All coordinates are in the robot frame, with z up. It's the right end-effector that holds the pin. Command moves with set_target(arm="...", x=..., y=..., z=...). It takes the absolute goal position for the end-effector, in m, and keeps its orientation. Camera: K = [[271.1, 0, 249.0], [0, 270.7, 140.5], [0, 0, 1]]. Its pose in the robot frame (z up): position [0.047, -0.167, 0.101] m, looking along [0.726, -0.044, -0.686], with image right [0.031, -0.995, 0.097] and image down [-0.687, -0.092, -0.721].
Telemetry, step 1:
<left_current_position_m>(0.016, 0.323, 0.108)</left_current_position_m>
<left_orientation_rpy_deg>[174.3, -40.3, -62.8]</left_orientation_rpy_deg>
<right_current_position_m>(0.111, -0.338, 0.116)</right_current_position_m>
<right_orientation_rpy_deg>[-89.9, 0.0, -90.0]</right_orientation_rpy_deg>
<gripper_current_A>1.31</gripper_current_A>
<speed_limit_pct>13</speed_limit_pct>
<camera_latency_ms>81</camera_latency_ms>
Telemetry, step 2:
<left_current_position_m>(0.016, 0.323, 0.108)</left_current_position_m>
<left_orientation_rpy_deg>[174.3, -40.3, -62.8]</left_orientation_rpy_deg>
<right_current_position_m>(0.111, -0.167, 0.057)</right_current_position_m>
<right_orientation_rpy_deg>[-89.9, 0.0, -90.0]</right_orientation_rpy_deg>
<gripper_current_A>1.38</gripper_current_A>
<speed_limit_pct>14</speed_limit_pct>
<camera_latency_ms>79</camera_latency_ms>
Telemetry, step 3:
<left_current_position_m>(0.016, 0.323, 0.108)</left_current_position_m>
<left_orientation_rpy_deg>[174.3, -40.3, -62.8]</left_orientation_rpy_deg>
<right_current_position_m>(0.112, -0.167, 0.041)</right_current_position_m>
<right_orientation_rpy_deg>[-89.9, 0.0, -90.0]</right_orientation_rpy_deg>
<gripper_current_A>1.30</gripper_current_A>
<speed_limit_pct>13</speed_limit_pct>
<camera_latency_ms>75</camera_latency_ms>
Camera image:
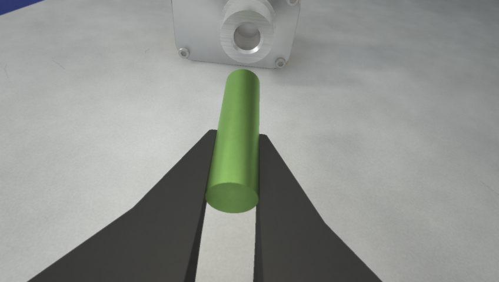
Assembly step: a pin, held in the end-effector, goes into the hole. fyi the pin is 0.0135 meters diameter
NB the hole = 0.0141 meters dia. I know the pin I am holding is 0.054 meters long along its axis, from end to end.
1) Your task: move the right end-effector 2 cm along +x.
set_target(arm="right", x=0.132, y=-0.167, z=0.041)

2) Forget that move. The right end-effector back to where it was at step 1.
set_target(arm="right", x=0.111, y=-0.338, z=0.116)

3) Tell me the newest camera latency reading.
75 ms
